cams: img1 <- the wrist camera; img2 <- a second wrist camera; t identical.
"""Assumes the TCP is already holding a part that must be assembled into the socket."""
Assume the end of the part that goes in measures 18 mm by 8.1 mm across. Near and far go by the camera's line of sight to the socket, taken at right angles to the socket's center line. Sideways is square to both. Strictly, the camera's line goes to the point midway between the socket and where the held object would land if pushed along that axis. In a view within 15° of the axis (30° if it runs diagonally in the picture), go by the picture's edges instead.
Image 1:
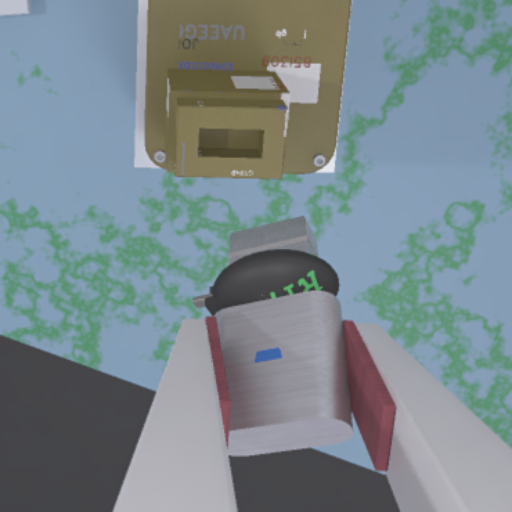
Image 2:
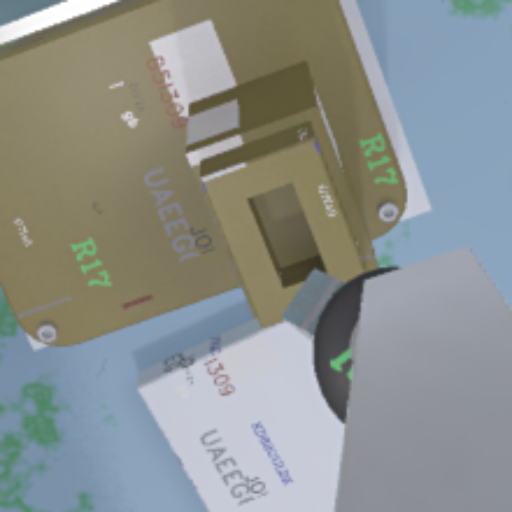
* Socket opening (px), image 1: [230, 143]
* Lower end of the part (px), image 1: [272, 234]
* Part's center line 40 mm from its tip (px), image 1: [278, 392]
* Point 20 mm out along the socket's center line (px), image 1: [238, 165]
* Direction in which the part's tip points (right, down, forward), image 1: [0.09, -0.74, 0.67]
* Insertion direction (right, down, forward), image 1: [0.02, -0.33, 0.94]
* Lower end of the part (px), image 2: [336, 324]
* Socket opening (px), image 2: [287, 236]
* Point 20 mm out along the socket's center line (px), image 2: [293, 283]
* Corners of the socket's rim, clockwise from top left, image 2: [246, 198], [292, 182], [327, 273], [283, 288]
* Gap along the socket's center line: 0.050 m
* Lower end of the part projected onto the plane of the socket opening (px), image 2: [312, 197]
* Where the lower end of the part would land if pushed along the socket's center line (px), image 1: [247, 165]

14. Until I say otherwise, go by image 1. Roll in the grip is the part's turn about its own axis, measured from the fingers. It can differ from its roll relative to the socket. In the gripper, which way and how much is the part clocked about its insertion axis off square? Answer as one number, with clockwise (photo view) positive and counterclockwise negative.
-27.5°

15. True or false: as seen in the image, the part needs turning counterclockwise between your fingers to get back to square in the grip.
False

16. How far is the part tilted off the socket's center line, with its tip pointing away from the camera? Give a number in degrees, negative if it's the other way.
-25.5

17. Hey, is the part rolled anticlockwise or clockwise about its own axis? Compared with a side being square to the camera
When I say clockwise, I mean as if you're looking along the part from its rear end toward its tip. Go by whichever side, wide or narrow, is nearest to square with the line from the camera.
Anticlockwise

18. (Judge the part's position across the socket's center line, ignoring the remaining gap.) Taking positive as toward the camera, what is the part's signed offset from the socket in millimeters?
-8 mm

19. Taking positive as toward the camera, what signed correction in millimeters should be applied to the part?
+8 mm

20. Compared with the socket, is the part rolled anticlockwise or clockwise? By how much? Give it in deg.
Anticlockwise, 26.6°

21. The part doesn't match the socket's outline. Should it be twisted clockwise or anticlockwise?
clockwise

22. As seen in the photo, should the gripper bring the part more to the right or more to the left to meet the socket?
It should bring it more to the left.

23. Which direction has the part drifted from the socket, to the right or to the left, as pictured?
It has drifted to the right.

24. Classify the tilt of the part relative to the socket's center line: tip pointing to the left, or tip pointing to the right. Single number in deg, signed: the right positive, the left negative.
+13.4

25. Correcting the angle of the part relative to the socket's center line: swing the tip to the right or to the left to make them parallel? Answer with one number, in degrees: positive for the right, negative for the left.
-13.4

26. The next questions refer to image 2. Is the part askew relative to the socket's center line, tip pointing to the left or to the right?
Left

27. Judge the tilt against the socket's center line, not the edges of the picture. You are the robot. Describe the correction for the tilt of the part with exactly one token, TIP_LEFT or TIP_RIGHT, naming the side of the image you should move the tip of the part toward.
TIP_RIGHT
